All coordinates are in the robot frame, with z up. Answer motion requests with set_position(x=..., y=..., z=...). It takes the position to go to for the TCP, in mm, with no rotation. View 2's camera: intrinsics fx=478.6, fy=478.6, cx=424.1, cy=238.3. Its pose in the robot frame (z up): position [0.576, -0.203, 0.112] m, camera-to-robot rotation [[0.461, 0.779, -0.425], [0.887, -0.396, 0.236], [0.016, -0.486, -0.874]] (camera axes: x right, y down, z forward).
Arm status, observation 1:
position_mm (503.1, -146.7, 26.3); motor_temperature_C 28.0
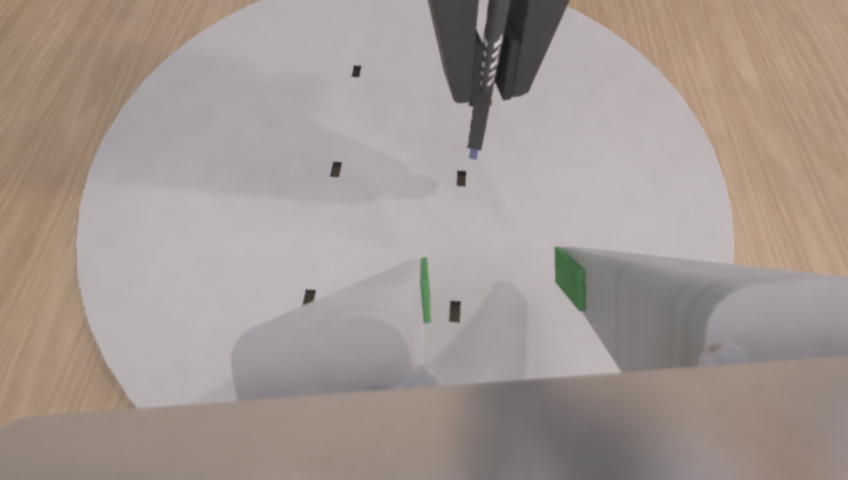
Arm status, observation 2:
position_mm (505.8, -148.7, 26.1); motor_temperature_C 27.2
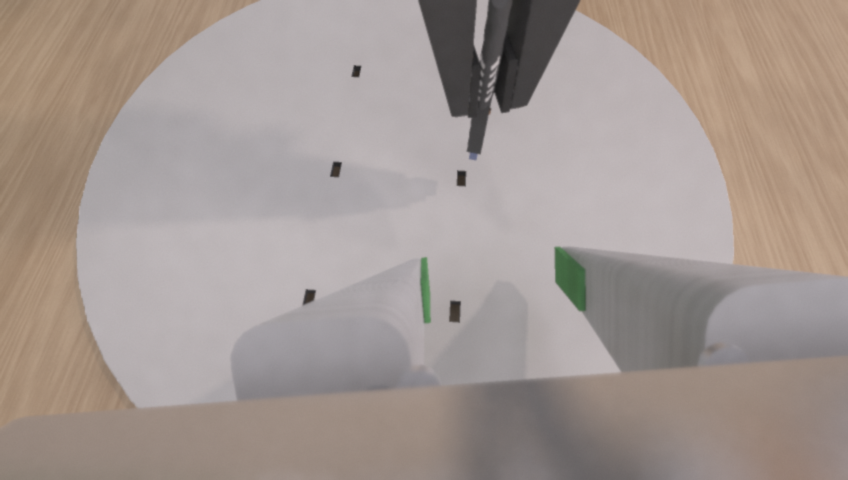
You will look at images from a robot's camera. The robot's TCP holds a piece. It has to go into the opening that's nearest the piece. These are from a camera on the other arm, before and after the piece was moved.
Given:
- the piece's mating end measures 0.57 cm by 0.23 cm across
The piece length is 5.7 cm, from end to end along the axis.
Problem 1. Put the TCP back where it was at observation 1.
set_position(x=503.1, y=-146.7, z=26.3)
